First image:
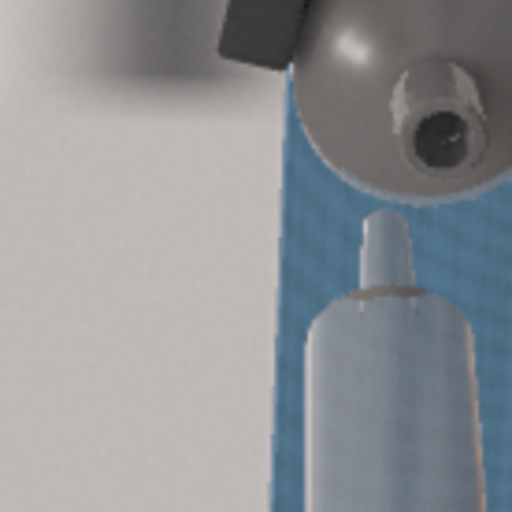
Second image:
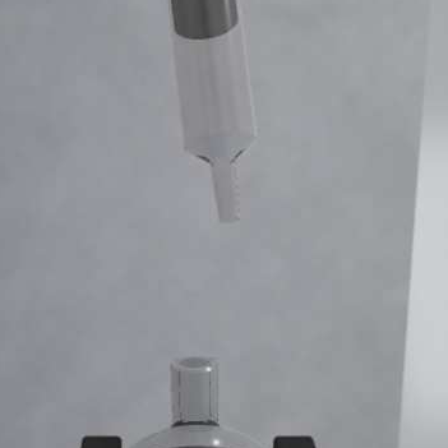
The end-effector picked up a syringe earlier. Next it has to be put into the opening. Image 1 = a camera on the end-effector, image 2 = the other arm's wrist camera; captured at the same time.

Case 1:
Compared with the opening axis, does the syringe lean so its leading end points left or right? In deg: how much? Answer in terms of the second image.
Right, 5°
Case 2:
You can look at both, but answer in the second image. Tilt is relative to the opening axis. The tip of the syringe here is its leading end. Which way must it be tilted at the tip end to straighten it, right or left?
left
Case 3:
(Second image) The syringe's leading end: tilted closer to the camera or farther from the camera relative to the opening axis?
Closer
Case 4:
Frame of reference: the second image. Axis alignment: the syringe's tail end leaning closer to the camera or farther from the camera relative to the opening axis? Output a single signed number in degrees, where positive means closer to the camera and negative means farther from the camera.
-20
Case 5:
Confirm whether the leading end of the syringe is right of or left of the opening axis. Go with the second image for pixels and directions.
Right
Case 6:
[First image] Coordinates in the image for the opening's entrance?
(443, 140)
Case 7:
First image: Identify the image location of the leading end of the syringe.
(385, 225)
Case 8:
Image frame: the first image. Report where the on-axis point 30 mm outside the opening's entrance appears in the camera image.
(470, 266)
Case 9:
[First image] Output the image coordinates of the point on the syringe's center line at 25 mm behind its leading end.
(394, 462)
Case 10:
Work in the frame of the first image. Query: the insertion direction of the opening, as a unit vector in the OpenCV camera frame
[-0.02, -0.36, 0.93]
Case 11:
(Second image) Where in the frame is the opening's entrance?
(194, 362)
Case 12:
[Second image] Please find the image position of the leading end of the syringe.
(229, 220)
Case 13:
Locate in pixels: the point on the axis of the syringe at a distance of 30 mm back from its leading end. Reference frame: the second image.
(209, 51)
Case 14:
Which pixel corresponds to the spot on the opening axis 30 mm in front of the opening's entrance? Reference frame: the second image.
(189, 190)
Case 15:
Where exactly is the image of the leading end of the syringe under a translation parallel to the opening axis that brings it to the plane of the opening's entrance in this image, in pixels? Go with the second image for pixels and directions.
(231, 361)
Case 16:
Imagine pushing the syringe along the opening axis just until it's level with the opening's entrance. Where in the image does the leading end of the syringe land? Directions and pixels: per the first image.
(373, 126)
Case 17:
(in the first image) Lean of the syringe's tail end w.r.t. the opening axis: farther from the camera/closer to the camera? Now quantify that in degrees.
Farther, 20°
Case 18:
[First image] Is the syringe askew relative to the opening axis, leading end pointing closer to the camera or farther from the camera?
Closer
